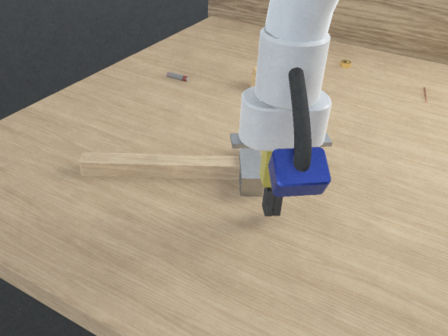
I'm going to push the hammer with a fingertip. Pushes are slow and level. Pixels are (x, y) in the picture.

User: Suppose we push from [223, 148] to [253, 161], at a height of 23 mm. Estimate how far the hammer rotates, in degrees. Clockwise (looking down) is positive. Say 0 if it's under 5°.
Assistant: 18
